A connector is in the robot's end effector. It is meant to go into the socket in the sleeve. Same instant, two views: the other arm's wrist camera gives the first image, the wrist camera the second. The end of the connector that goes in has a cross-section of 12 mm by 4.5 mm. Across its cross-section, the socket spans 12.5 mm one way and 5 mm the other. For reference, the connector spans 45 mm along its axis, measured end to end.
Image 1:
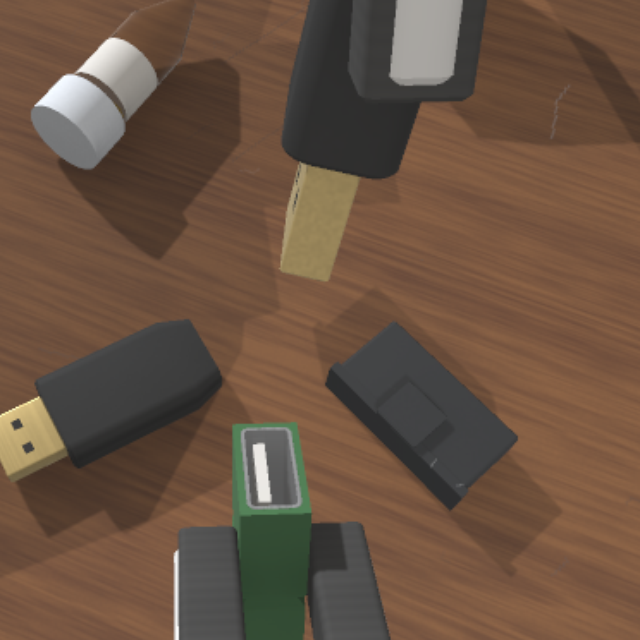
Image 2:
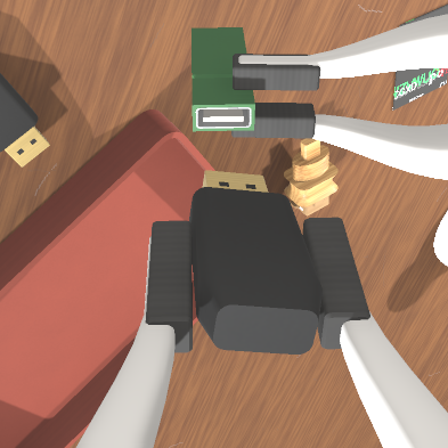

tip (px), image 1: (306, 245)
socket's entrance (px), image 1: (269, 466)
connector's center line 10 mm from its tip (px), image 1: (333, 149)
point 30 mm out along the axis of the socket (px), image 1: (277, 226)
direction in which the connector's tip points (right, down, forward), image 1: [-0.18, 0.78, 0.60]
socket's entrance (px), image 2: (223, 117)
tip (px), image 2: (232, 182)
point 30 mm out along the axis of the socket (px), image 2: (230, 198)
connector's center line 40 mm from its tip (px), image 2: (260, 308)
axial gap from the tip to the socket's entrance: 28.2 mm
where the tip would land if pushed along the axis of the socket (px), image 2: (225, 108)
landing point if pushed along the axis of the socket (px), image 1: (295, 468)
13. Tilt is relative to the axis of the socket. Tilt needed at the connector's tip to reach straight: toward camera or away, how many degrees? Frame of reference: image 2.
Toward, 11°
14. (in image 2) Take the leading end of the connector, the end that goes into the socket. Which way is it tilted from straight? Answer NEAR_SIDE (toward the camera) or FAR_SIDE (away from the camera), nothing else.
FAR_SIDE
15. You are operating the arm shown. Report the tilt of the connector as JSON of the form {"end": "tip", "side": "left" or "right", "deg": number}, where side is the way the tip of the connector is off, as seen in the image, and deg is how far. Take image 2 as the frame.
{"end": "tip", "side": "left", "deg": 3}
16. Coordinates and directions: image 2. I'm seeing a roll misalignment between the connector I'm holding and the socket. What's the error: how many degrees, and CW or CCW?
9° CW
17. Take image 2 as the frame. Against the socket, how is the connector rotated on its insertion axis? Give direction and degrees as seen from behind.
Clockwise 9°
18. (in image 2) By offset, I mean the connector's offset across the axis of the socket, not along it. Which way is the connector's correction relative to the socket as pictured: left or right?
Left
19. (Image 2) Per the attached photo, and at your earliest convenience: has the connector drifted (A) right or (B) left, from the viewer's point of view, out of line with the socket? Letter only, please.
A
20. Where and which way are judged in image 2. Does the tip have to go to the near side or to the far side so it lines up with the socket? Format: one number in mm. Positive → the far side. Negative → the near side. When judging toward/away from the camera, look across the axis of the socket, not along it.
2.7
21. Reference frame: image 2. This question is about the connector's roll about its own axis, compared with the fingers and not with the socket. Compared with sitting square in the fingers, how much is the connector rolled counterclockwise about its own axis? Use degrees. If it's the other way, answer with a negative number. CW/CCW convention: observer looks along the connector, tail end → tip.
-8
